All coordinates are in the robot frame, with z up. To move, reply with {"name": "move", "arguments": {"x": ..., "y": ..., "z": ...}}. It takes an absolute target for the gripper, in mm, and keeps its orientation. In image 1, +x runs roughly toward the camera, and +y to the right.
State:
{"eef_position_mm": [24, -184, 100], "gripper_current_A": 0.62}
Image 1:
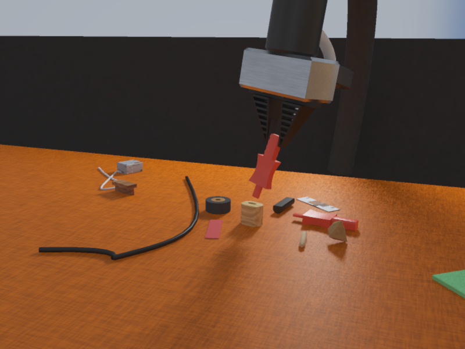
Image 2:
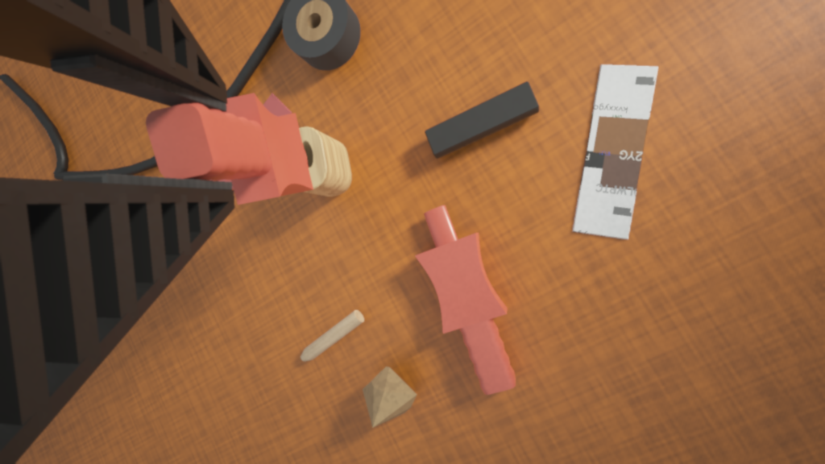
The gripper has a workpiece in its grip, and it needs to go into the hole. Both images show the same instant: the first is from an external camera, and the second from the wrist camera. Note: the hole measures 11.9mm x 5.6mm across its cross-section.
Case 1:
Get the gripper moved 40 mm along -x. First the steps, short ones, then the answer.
Now at [24, -184, 100]
Move by [-40, 0, 0]
x: 24 - 40 = -16
y: -184 + 0 = -184
z: 100 + 0 = 100
Final answer: {"name": "move", "arguments": {"x": -16, "y": -184, "z": 100}}
